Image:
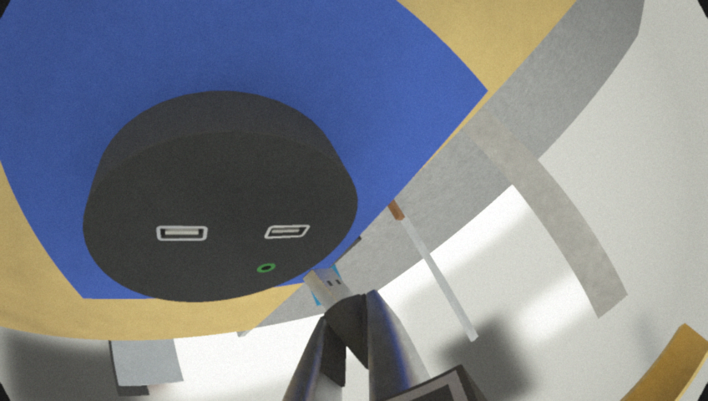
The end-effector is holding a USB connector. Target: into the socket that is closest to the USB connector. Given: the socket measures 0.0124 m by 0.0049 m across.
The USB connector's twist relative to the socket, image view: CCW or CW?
CW
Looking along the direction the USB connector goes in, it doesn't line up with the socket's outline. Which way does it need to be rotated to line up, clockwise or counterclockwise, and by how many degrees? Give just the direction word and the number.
counterclockwise 25
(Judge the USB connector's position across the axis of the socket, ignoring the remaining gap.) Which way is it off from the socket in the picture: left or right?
Right
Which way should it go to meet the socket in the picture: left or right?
Left
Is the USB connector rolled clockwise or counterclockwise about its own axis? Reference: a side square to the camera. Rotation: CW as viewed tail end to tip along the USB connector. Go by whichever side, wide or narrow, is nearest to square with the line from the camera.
counterclockwise
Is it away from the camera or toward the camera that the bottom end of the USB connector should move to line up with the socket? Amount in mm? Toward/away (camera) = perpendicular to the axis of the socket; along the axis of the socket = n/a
2.2 mm toward
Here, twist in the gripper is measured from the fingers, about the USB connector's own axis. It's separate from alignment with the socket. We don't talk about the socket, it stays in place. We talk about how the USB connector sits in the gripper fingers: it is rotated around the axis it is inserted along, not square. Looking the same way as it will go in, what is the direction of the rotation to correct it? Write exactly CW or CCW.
CW
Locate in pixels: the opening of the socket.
(287, 231)
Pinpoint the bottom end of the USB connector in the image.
(317, 272)
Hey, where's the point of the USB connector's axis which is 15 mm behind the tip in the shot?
(348, 312)
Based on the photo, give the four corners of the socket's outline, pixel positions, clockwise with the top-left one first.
(271, 227), (307, 226), (301, 235), (267, 236)
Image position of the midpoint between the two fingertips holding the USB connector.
(354, 311)
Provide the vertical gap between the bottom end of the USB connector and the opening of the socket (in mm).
15.6
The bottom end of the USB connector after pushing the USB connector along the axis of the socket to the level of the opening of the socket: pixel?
(301, 230)
